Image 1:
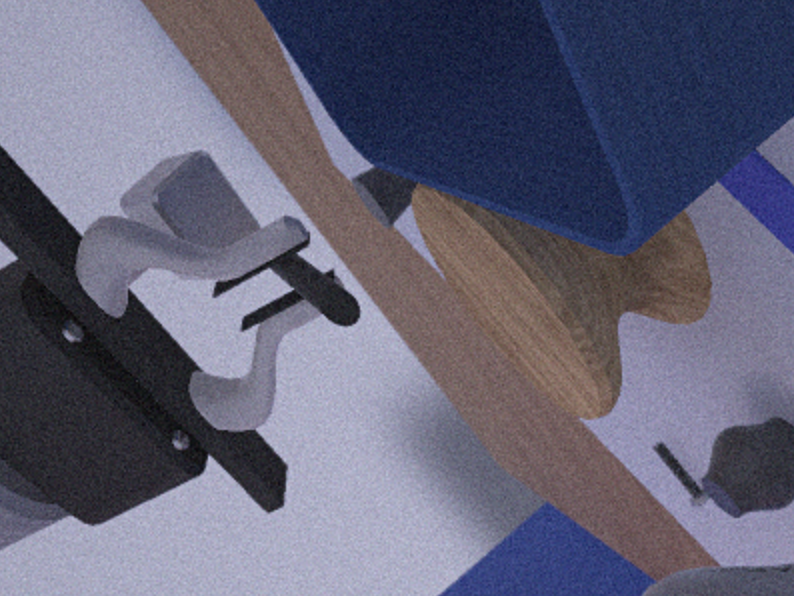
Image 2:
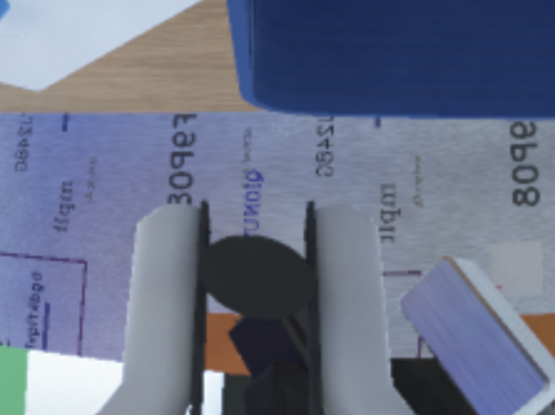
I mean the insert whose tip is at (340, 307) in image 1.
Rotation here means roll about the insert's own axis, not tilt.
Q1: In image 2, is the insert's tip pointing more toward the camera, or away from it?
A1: Away
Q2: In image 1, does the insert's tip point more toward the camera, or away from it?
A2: Toward
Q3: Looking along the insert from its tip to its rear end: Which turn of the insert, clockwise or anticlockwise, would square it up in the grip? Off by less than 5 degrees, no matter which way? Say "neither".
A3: Clockwise
